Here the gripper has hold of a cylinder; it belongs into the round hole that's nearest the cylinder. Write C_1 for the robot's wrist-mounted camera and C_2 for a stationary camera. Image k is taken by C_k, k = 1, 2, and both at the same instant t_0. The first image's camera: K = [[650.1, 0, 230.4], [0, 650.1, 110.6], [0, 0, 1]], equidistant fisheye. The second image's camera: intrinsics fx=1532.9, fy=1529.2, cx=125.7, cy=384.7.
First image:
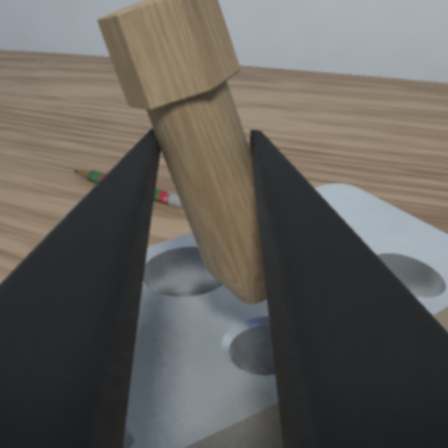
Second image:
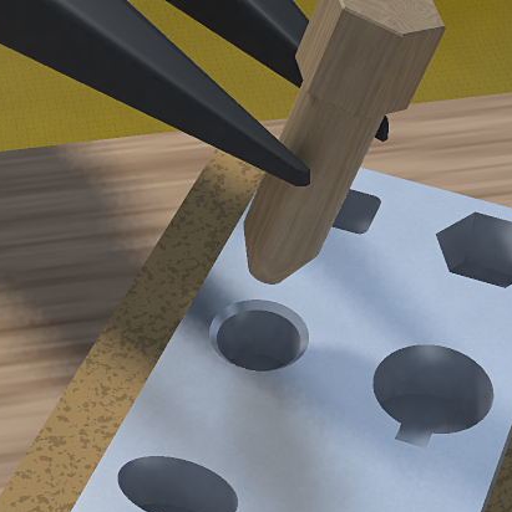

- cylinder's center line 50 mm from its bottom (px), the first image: (196, 123)
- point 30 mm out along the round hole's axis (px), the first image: (265, 258)
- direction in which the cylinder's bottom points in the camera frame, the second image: [-0.27, 0.69, 0.67]
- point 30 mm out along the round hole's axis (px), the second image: (266, 252)

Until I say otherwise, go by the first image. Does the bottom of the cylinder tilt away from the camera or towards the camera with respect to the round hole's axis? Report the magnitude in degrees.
towards, 5 deg
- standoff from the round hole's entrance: 20.2 mm
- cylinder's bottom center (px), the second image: (265, 271)

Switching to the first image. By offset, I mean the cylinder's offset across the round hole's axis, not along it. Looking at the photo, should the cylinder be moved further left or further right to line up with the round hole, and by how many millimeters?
Further right, 2.3 mm

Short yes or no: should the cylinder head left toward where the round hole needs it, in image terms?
No
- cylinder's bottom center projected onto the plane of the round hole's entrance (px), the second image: (260, 326)
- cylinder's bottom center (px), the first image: (257, 294)

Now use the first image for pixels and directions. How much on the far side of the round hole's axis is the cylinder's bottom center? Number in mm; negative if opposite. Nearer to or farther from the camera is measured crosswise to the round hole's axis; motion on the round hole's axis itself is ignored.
-2.4

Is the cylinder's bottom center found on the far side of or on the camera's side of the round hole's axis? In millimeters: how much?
camera's side, 2.4 mm
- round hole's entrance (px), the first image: (267, 344)
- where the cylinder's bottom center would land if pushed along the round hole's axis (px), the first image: (259, 349)
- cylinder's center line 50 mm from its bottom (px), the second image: (335, 115)

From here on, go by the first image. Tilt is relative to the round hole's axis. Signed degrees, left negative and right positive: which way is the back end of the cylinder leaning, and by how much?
-15°

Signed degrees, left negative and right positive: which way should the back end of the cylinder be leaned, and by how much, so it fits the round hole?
+15°
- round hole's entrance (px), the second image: (259, 334)

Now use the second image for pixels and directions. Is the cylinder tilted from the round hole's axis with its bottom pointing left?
yes

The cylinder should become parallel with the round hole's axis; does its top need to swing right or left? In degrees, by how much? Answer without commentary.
left, 15 deg
